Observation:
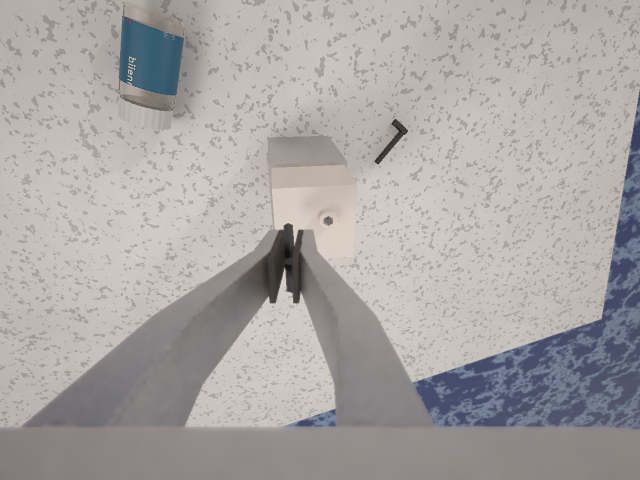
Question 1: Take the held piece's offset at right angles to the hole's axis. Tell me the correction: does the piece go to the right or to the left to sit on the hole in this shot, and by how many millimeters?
To the right, 20 millimeters

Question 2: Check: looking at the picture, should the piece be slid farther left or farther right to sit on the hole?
Farther right

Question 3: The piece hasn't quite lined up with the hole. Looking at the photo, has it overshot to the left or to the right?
It has overshot to the left.

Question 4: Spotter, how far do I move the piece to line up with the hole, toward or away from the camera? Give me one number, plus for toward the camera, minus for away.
-6 mm

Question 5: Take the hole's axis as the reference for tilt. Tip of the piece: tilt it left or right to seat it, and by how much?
Left by 2°
